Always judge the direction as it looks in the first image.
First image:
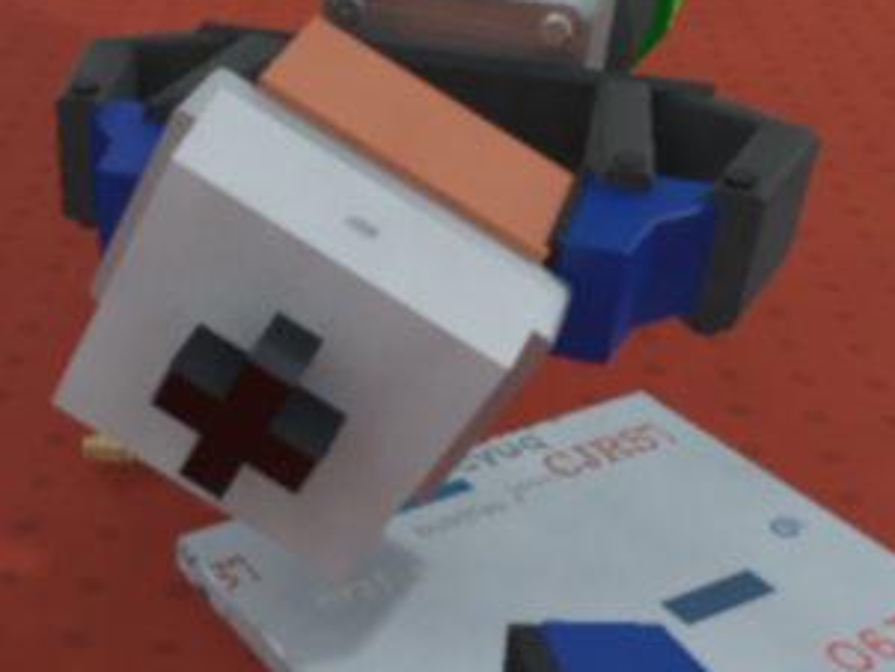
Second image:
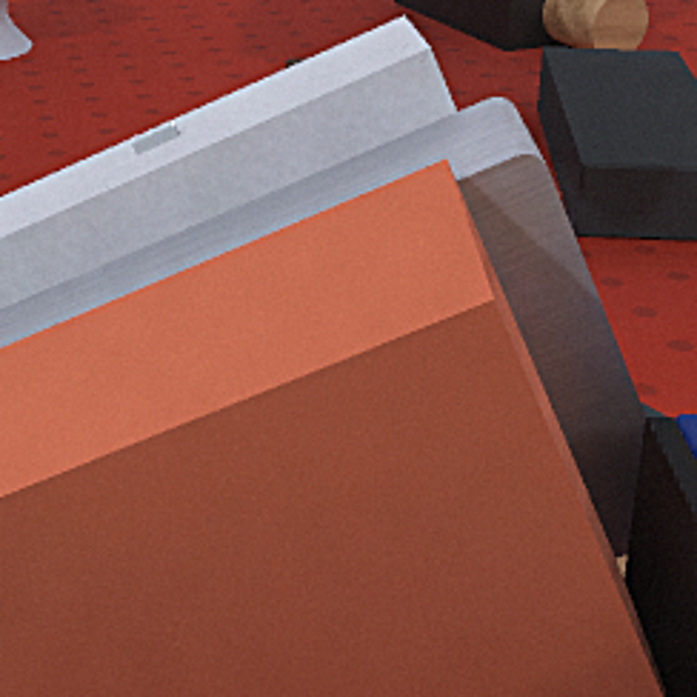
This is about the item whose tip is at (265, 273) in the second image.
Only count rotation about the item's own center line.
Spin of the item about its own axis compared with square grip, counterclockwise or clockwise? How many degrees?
clockwise, 25°

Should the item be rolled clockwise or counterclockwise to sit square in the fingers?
counterclockwise
